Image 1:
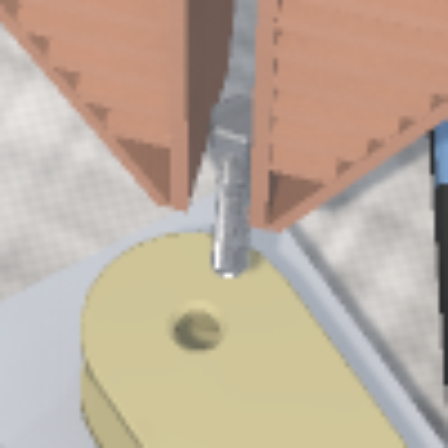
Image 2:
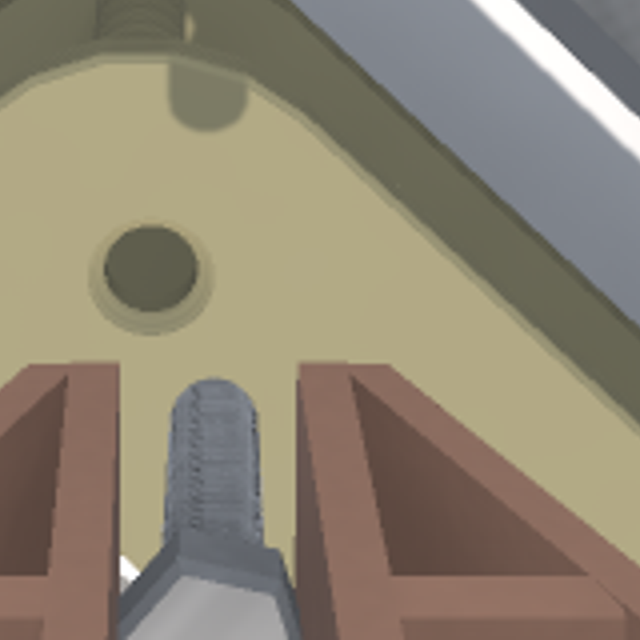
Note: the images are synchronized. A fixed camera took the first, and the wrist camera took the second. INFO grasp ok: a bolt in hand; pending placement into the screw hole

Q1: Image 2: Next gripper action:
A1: Swing the bolt's tail end 12° away from the camera, pivoting on its tip. Shift the bolt 2.9 mm left and 0.5 mm away from the camera. Then push it straight in.
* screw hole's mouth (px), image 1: [197, 326]
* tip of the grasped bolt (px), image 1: [229, 265]
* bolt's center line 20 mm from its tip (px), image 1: [241, 128]
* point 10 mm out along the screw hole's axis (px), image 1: [200, 279]
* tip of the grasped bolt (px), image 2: [214, 420]
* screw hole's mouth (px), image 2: [151, 277]
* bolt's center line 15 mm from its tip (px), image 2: [212, 573]
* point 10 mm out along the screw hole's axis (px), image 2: [150, 390]
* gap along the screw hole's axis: 13.3 mm
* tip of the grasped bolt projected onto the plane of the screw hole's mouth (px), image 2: [207, 267]
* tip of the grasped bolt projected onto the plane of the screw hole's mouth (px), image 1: [224, 327]
